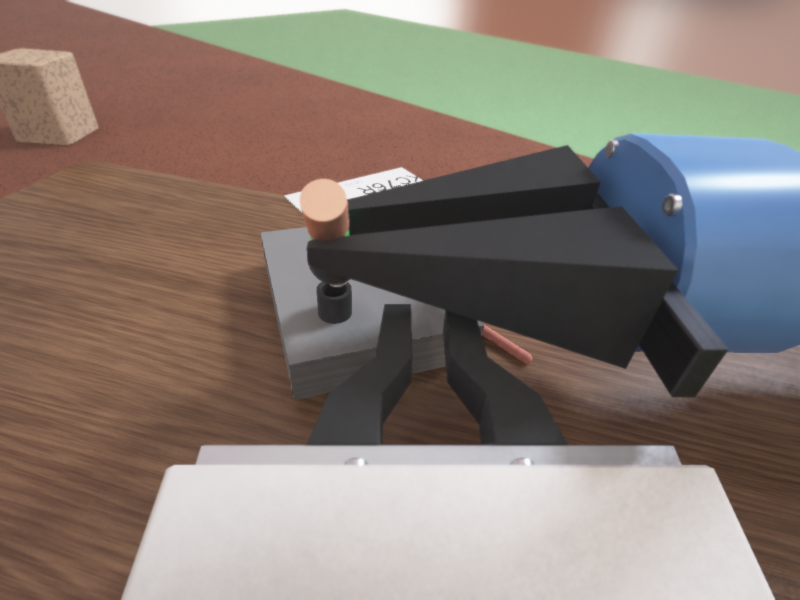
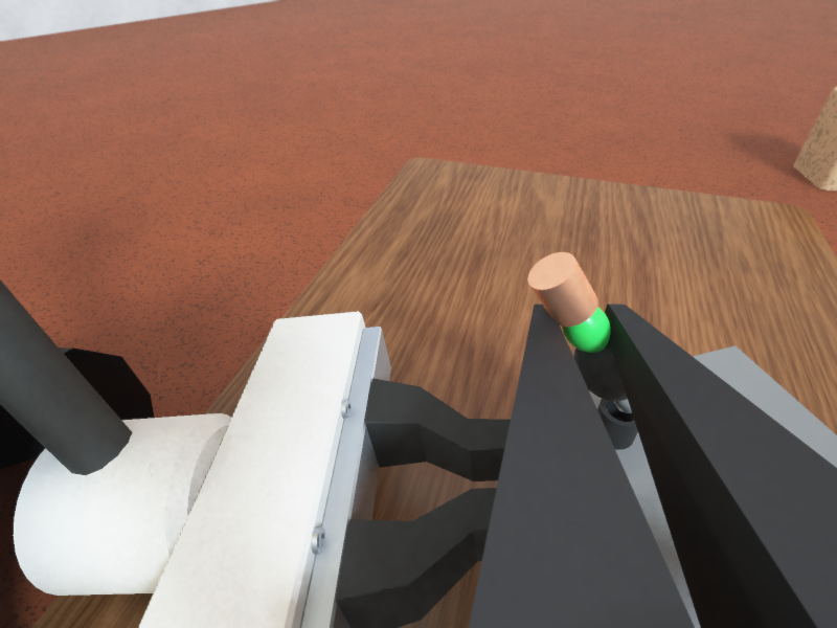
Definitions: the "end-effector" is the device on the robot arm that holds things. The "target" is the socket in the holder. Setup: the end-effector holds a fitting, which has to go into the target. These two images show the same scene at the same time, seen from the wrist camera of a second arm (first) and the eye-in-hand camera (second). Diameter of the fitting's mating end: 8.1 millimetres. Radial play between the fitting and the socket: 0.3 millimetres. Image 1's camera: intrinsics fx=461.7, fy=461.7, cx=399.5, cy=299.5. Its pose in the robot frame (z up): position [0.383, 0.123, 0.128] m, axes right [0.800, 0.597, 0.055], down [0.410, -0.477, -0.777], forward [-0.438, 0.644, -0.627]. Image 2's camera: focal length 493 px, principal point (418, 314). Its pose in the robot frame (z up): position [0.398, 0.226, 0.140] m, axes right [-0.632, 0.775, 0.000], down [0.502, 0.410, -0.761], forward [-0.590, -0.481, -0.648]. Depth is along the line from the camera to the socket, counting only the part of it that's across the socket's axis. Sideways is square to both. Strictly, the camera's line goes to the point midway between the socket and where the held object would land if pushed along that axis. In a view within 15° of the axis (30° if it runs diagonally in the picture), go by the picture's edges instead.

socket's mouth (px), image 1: (334, 288)
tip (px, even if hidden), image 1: (337, 276)
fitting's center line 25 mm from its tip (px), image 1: (332, 247)
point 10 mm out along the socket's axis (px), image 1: (333, 265)
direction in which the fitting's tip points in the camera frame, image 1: [-0.07, 0.29, 0.95]
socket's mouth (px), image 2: (622, 408)
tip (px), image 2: (631, 401)
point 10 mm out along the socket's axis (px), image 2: (632, 385)
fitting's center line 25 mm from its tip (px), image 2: (597, 346)
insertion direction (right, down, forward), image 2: [0.00, 0.76, 0.65]
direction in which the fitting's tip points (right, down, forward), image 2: [0.56, 0.63, 0.53]
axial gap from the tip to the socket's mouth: 4.8 mm
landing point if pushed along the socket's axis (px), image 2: (626, 412)
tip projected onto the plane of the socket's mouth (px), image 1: (337, 287)
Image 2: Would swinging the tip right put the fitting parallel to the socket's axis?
no
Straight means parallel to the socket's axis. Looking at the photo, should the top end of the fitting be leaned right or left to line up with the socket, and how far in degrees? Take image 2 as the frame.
Right, 28°
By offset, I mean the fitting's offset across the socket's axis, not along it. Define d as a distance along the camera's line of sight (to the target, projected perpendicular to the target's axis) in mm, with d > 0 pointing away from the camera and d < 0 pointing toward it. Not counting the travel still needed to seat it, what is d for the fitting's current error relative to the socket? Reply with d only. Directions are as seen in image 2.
-0.7
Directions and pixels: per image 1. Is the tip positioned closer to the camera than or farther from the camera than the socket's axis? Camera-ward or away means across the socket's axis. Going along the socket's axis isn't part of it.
farther
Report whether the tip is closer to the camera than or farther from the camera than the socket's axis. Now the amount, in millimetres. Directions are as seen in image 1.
0.6 mm farther
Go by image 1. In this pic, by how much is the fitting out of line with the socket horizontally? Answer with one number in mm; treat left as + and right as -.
-1.3 mm
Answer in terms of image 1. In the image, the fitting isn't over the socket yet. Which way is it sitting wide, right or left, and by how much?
Right, 1.3 mm
